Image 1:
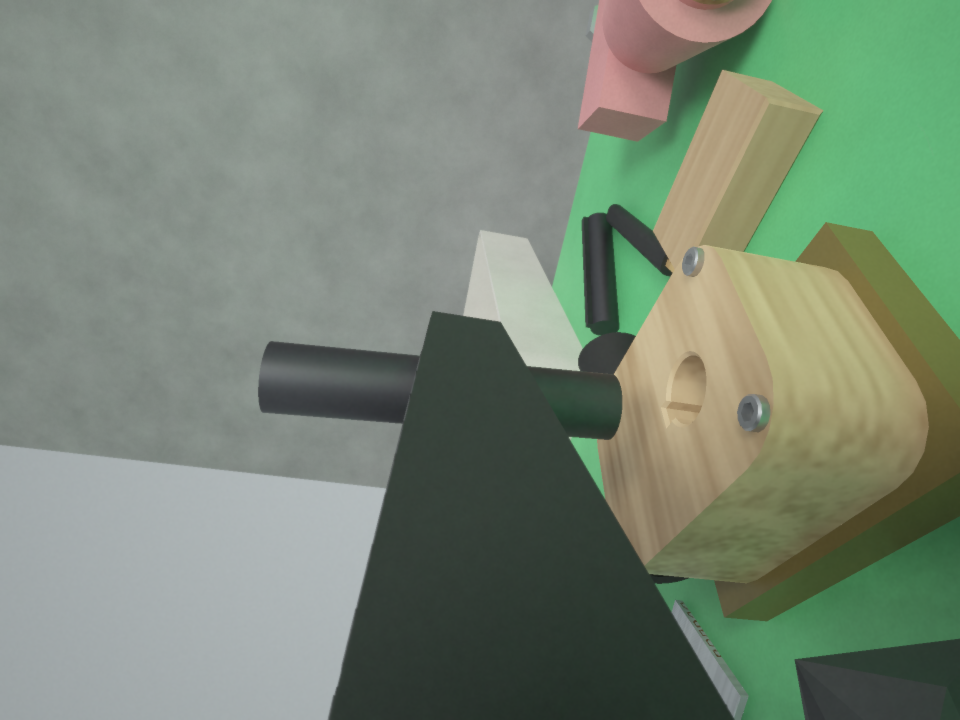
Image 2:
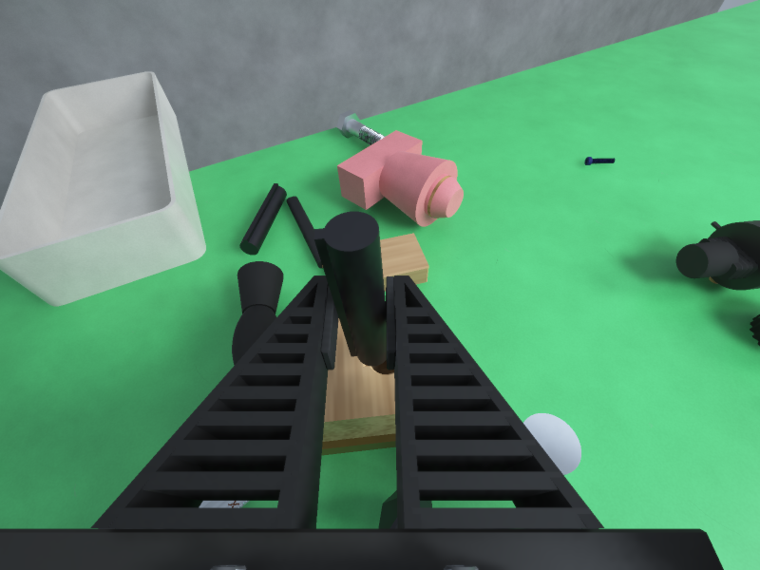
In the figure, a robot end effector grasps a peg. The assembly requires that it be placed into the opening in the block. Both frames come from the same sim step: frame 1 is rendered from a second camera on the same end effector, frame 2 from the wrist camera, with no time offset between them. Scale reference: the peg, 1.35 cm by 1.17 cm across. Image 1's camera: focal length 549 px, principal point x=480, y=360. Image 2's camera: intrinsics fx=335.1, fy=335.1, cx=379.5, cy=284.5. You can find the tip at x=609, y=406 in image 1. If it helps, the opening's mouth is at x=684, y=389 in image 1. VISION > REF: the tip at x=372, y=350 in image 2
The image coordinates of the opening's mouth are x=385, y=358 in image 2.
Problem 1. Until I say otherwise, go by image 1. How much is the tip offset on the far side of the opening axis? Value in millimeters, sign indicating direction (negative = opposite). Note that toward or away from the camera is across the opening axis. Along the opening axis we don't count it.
1.4
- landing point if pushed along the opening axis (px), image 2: x=374, y=366
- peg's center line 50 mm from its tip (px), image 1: x=318, y=381

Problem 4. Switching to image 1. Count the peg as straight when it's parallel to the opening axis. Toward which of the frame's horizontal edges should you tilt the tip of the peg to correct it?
Toward the bottom edge

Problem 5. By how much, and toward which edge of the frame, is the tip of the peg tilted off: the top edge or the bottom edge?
3° toward the top edge
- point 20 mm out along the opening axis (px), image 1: x=577, y=373
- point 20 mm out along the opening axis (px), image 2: x=384, y=331
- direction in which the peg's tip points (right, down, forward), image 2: [0.06, 0.59, 0.81]
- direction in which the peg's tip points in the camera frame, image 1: [0.99, 0.10, 0.14]
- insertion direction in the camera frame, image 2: [0.04, 0.62, 0.78]

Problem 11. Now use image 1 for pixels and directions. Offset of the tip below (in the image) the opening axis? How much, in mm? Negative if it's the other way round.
5.0

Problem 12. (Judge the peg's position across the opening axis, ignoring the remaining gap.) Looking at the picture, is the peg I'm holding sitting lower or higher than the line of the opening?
lower
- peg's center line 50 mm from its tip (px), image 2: x=355, y=255
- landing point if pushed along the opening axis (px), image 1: x=677, y=416

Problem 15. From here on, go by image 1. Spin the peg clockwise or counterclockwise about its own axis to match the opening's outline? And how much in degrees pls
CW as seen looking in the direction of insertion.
counterclockwise, 1°

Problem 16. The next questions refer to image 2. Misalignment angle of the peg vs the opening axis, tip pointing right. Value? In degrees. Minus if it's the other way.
1

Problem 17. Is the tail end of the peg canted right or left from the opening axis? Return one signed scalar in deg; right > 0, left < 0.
-1
